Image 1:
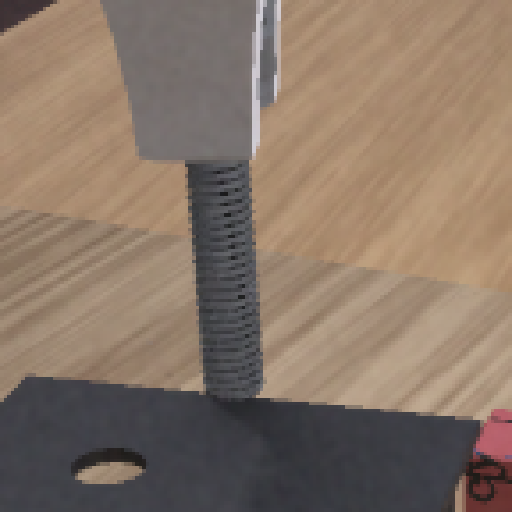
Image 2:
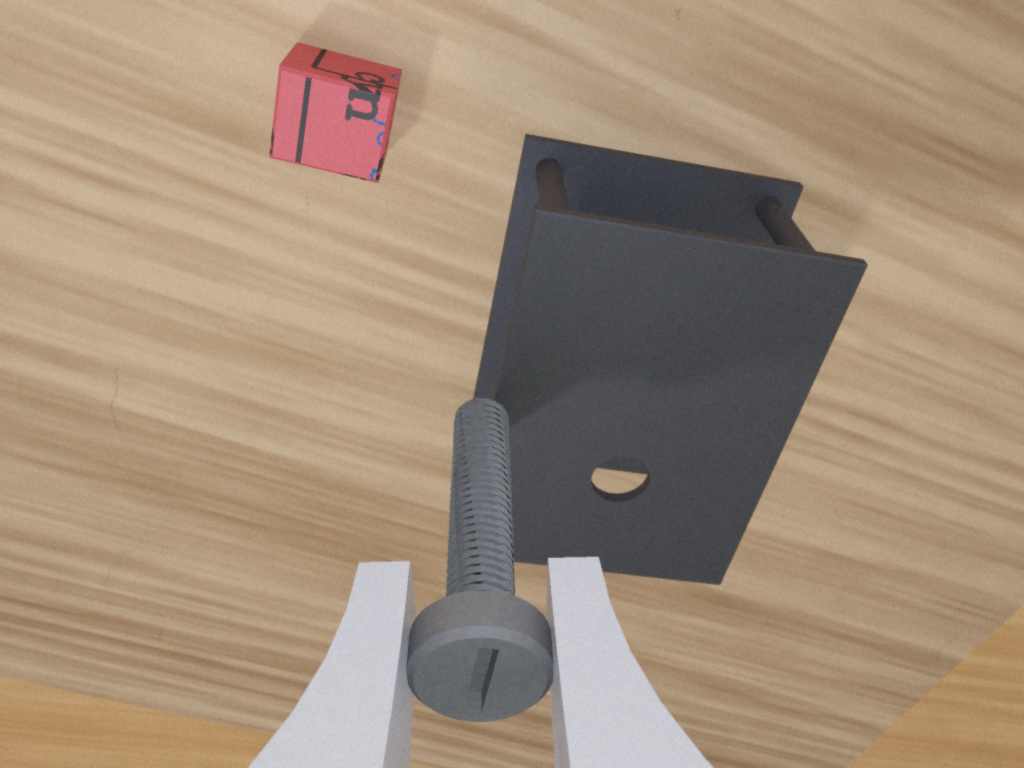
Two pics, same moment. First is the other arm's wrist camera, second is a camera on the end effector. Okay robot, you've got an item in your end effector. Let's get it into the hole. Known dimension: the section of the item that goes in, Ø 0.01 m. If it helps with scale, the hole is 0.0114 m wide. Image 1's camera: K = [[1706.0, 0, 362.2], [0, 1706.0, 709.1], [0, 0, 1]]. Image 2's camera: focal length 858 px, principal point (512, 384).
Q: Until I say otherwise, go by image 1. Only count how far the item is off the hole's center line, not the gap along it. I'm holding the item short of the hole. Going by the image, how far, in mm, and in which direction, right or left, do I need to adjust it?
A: 20.3 mm, left

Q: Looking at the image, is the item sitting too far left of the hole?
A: No

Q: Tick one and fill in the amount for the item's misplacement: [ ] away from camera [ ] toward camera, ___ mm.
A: Away from camera, 22.8 mm

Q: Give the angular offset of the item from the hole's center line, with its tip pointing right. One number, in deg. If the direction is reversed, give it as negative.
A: 0.0
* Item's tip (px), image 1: (233, 388)
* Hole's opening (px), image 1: (108, 465)
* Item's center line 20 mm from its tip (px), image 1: (225, 269)
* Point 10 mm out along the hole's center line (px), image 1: (101, 404)
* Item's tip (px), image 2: (481, 418)
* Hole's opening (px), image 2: (620, 479)
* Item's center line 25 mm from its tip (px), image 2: (480, 513)
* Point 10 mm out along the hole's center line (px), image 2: (628, 515)
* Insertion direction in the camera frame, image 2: [-0.03, -0.56, 0.83]
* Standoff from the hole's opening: 0.1 mm
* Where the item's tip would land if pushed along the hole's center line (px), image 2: (481, 418)
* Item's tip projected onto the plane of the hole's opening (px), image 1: (234, 389)
